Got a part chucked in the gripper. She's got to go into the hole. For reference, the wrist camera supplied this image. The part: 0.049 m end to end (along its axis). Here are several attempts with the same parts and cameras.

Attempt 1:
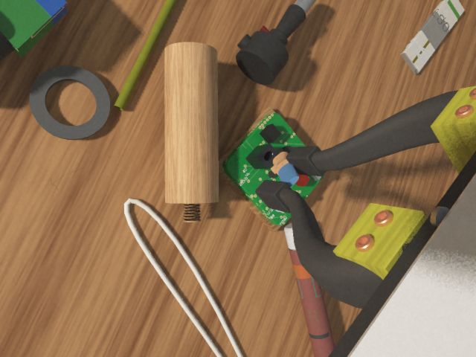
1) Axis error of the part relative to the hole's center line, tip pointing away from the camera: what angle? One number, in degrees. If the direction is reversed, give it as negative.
26
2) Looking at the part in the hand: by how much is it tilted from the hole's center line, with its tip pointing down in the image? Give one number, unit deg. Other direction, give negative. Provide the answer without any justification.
-16
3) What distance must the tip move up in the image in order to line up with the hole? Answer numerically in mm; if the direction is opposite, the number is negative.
-1.0
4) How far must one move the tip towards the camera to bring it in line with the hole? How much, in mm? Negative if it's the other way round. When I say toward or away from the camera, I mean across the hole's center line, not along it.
3.2
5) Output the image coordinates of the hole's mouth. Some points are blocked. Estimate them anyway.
(268, 155)
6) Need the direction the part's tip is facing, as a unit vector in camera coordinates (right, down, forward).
[0.00, -0.33, 0.95]

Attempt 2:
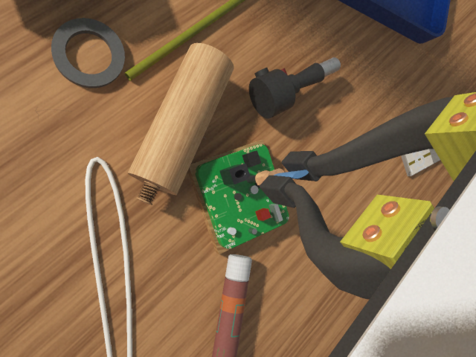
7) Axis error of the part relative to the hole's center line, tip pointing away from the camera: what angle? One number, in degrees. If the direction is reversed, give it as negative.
0
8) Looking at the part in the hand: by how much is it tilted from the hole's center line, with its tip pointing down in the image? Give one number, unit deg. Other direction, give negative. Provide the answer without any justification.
1
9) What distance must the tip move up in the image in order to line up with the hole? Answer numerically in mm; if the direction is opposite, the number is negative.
3.6
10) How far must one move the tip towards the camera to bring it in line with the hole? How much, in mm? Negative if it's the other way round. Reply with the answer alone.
0.8
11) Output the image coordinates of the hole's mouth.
(240, 173)
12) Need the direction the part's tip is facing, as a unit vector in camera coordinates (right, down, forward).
[-0.40, 0.05, 0.92]

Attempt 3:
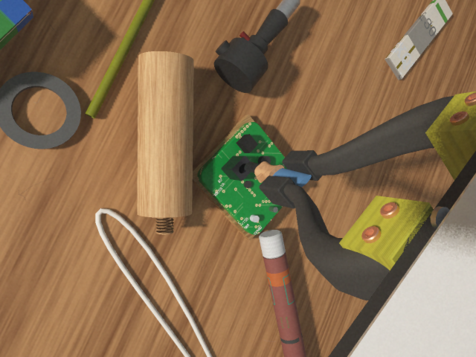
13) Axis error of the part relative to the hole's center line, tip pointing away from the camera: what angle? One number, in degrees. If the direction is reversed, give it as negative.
-3
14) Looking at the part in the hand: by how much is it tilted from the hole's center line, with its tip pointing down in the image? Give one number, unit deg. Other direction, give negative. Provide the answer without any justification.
-6
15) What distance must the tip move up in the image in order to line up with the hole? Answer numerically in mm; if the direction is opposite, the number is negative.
-1.4
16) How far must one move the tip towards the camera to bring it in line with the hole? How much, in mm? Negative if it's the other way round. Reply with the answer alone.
-0.1
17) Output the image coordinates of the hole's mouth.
(243, 168)
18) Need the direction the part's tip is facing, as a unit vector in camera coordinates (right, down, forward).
[-0.46, -0.16, 0.87]

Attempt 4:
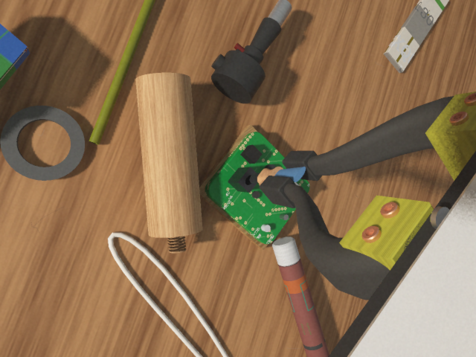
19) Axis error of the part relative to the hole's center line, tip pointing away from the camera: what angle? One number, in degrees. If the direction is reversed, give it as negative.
2
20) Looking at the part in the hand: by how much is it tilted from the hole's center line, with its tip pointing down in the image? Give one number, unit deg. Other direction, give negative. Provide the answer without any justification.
3
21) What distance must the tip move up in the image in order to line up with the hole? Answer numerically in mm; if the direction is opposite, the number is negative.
-1.1
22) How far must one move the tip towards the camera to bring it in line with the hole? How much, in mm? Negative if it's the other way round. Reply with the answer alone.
0.4
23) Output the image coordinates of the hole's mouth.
(249, 180)
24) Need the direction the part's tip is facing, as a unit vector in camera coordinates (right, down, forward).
[-0.36, 0.03, 0.93]

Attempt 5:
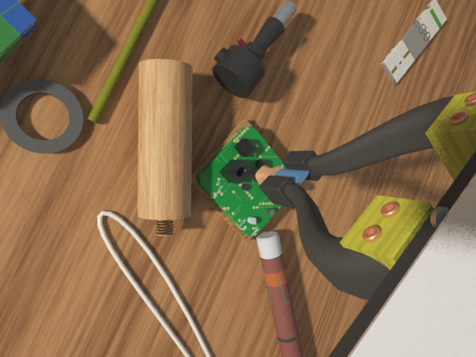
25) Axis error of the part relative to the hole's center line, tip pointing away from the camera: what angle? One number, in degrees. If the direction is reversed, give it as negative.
0
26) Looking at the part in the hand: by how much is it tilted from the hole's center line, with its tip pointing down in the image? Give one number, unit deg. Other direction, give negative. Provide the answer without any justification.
0
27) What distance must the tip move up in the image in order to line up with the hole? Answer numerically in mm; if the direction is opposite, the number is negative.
0.0
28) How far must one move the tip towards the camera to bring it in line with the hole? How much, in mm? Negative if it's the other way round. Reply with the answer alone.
0.0
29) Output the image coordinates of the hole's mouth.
(241, 171)
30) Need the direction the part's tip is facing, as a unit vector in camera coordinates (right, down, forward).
[-0.42, -0.06, 0.90]

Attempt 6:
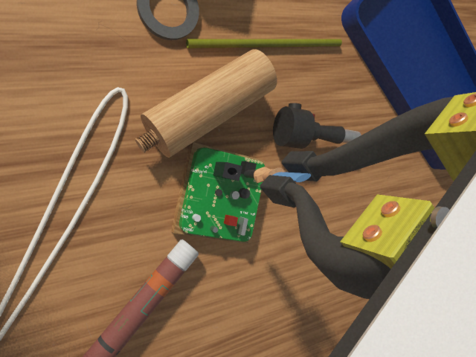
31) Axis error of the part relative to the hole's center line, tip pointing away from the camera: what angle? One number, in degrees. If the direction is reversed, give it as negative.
-2
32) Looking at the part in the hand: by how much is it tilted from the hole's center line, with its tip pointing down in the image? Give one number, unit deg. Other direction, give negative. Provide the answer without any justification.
1
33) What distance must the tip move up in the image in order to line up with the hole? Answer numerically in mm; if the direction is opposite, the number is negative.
0.4
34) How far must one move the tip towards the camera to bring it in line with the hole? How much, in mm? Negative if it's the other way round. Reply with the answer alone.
-1.4
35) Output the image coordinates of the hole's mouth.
(232, 171)
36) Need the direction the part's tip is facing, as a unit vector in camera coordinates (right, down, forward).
[-0.46, -0.05, 0.89]

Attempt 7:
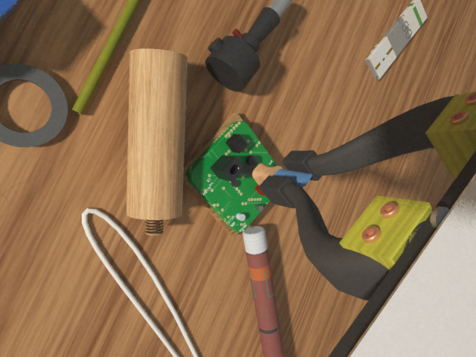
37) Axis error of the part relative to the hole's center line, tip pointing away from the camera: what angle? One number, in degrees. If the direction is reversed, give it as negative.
0
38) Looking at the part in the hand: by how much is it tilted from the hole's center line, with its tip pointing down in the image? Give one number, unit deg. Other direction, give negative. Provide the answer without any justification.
0
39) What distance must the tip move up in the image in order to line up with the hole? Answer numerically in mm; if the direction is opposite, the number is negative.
-1.5
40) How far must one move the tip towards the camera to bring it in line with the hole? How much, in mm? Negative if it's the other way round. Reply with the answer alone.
0.2
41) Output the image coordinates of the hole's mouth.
(234, 169)
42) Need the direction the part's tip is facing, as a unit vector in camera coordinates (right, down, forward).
[-0.52, -0.13, 0.84]
